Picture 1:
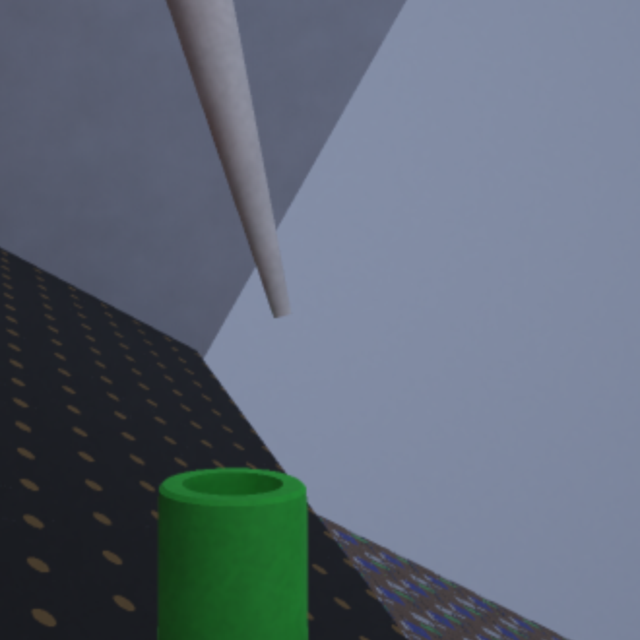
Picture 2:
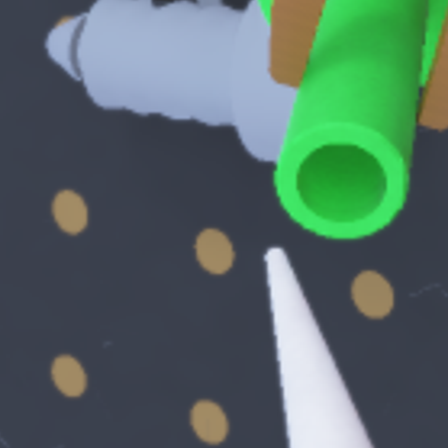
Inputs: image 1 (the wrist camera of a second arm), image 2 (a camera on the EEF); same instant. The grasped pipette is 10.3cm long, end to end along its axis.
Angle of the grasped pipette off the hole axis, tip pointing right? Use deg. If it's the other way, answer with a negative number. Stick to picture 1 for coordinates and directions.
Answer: 15
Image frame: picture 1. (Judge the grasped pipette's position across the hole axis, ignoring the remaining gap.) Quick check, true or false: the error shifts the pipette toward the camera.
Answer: False
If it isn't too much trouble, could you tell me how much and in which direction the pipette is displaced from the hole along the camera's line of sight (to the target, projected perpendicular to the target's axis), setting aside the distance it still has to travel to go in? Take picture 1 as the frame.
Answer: 1 mm away from the camera
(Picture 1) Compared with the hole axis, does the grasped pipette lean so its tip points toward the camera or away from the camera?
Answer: Away
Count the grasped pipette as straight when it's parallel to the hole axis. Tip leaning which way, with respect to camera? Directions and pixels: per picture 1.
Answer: Away from the camera.
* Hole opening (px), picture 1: (232, 483)
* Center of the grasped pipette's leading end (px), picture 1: (282, 315)
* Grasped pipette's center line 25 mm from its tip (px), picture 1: (213, 50)
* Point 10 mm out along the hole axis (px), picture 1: (232, 368)
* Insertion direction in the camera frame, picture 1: [0.00, 0.99, -0.11]
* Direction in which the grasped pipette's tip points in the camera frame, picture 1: [0.25, 0.97, -0.03]
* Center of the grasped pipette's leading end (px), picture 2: (275, 255)
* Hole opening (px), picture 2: (341, 183)
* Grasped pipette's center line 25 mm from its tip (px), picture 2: (320, 415)
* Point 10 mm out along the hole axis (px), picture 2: (331, 233)
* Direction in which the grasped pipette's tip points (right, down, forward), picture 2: [-0.27, -0.41, 0.87]
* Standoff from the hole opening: 15 mm
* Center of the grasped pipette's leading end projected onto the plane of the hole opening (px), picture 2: (294, 180)
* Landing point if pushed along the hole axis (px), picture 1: (283, 480)
